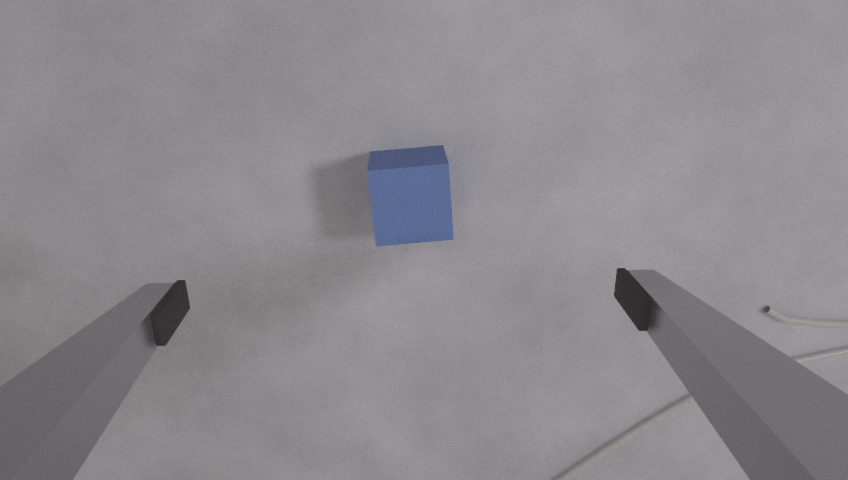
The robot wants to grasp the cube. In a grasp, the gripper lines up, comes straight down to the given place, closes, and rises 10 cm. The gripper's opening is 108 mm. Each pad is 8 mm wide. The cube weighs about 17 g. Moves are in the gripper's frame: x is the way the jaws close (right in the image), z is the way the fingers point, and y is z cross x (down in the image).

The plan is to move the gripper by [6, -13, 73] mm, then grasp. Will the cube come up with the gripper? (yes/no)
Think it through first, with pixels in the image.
Open fingertips: [264, 167] and [567, 160]
Their height above the table: 8 mm
Way in: clear.
The fingers overlap it by 19 mm from their tips.
Width at the pads: 26 mm
Once gripped, the pads press on it head-on.
Weight: about 17 g
Center of mass: [410, 194], 11 mm horizontally from the middle of where it's gripped
The pads can hold that.
Answer: yes
